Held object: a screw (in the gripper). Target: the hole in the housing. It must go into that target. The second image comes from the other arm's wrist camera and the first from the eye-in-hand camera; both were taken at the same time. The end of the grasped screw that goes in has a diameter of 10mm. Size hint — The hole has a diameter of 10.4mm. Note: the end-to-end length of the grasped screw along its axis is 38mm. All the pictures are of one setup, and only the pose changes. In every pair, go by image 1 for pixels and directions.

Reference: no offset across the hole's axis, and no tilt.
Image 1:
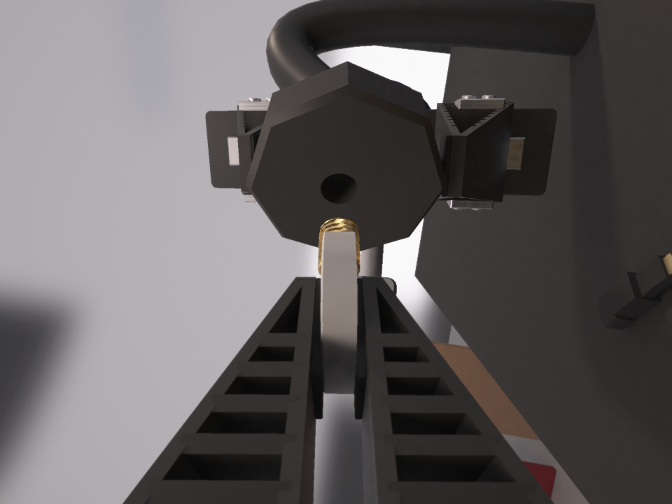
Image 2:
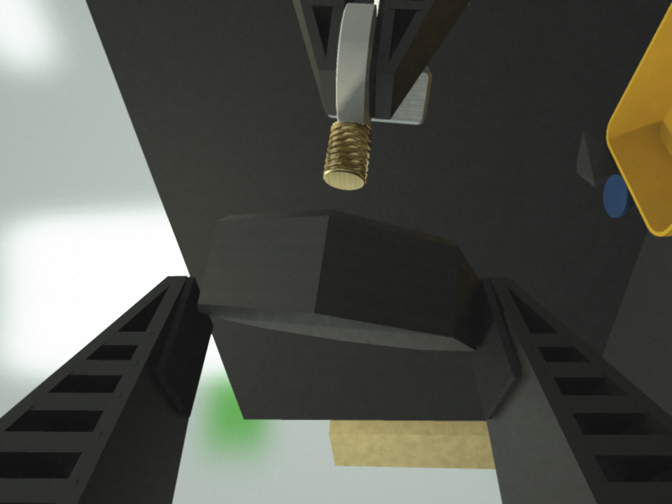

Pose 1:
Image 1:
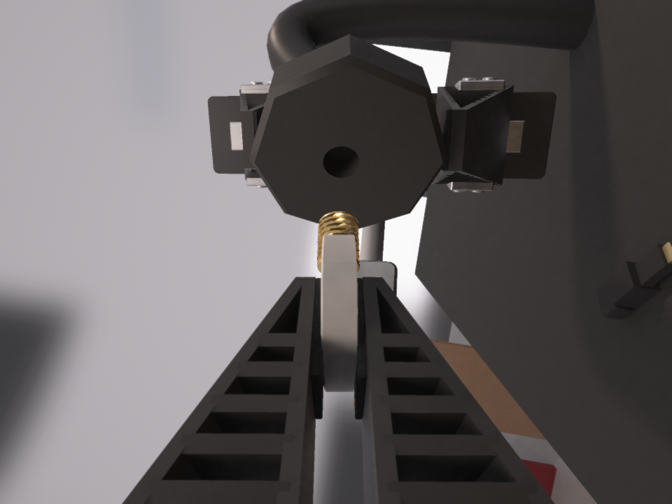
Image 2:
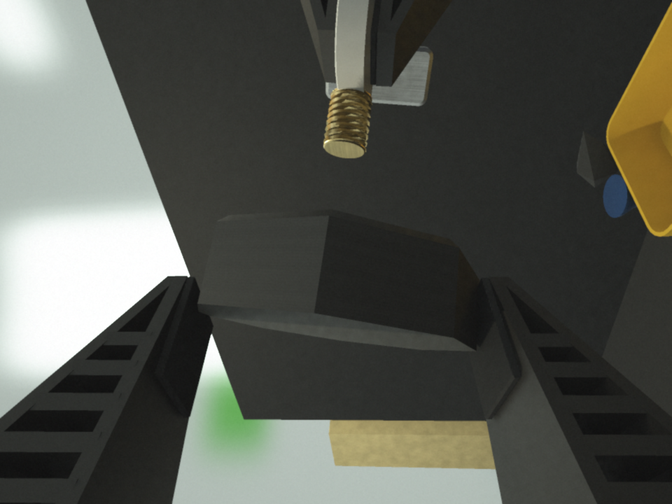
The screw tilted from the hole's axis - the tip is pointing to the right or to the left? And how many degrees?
0 deg
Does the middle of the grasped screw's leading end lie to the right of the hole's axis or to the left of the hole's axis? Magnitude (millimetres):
left, 0.8 mm
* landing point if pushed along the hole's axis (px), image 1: [338, 167]

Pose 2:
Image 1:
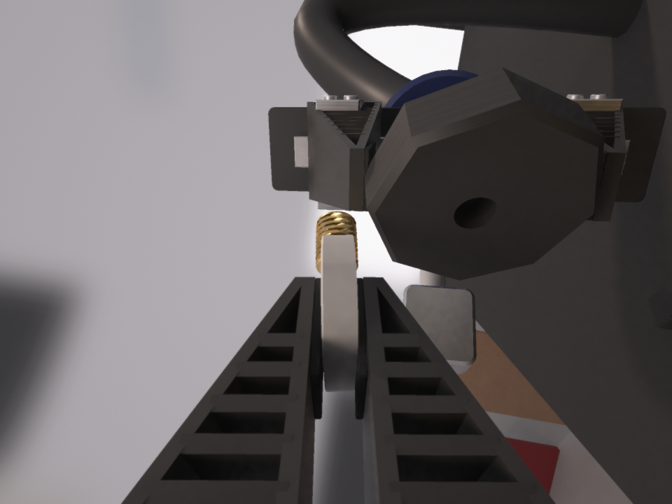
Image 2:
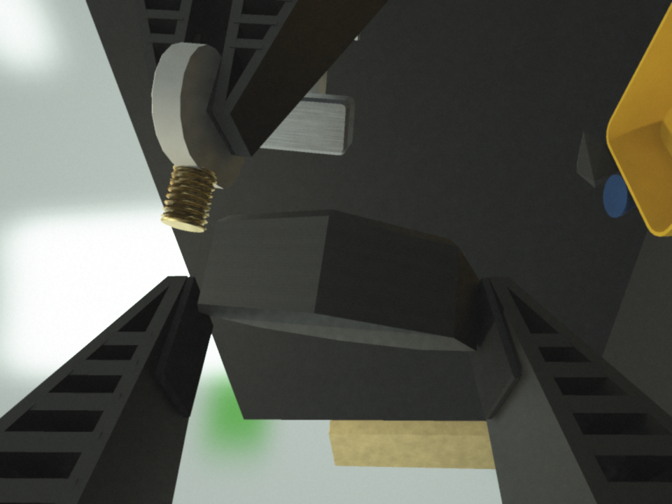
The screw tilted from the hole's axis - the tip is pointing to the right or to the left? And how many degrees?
left, 1 deg
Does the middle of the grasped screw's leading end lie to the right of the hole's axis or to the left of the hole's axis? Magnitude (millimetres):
left, 33.5 mm
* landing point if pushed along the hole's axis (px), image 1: [336, 217]
